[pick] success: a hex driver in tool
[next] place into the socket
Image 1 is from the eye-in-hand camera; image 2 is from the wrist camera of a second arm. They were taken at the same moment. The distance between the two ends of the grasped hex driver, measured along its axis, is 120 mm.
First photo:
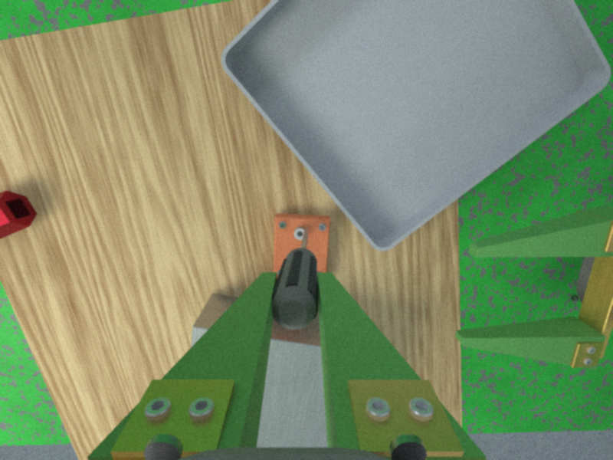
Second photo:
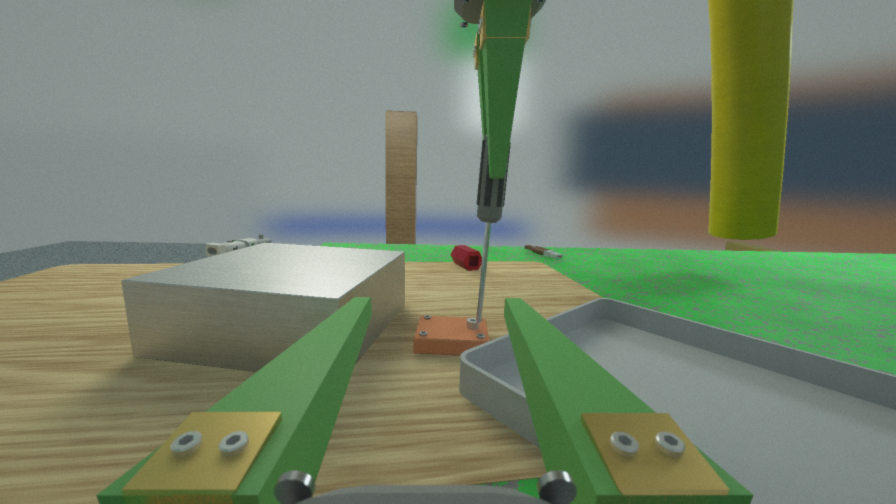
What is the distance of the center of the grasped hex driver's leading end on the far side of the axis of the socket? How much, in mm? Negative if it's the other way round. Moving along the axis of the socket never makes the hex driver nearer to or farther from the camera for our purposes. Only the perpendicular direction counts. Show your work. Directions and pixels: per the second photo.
The second photo: tip at (478, 321), socket at (472, 320)
The first photo: tip at (306, 229), socket at (300, 234)
Let g be the gap along the axis, d the offset away from the second photo's camera, and s the offset to the right in the second photo
s ≈ 3.8 mm
In the second photo it looks -0.9 mm out along the axis: 0.93 g + 0.38 d = -0.9
In the first photo it looks 4.2 mm across the axis (right is positive): -1.0 d + 0.01 s = 4.2
Solving: g = 0.7 mm, d = -4.2 mm
Answer: -4.2

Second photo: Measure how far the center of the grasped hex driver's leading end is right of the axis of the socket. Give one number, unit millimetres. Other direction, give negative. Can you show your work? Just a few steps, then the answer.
Tip at (478, 321), socket at (472, 320)
Gap along the axis ≈ 0.7 mm
Pushed straight in, it lands at (478, 322)
Its miss has a component of 5.7 px right
Scale that way ≈ 1.51 px/mm
Offset = 5.7 / 1.51 = 3.8 mm
Answer: 3.8

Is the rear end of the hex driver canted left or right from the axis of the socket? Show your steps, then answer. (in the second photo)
Tip at (478, 321)
50 mm back along its center line: (486, 247)
If it were straight, that would be at (482, 247)
The difference has a component of 3.7 px right
At about 1.59 px/mm, that's 3.7 / 1.59 = 2.3 mm
Its rear end leans asin(2.3 / 50) = 3° that way, so its tip points left
Answer: Right

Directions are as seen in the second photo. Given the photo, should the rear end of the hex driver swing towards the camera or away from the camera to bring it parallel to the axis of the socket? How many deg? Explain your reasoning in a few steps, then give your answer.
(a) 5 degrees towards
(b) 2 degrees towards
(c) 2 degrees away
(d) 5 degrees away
If it were straight, the hex driver would be seen about 68° from end-on
It's seen about 70° from end-on
Its rear end leans 70 - 68 = 2° away from the camera, so its tip points towards the camera
Answer: b

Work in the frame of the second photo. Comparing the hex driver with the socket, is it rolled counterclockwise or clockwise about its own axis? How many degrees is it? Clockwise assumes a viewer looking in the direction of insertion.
Can't tell exactly from this view: probably between 3 degrees clockwise and 42 degrees counterclockwise. I'd look again from closer, or from another side.

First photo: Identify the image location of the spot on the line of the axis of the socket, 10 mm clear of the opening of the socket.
(299, 238)

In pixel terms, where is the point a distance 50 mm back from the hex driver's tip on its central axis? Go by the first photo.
(303, 251)

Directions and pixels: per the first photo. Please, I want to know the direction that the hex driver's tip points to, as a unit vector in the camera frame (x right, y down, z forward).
[0.04, -0.23, 0.97]

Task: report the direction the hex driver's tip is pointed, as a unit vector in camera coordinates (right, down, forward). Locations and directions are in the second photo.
[-0.08, 0.98, 0.17]

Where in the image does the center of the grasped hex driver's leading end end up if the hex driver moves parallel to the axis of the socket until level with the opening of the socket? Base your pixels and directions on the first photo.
(306, 229)

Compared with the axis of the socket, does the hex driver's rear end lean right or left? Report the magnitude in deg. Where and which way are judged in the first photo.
Left, 2 degrees

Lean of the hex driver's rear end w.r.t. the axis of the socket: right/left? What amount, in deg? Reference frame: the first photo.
Left, 2 degrees

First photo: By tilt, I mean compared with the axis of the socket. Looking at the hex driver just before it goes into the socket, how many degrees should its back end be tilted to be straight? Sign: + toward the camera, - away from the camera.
-3°

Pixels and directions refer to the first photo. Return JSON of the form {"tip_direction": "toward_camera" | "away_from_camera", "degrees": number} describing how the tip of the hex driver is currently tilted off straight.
{"tip_direction": "away_from_camera", "degrees": 3}
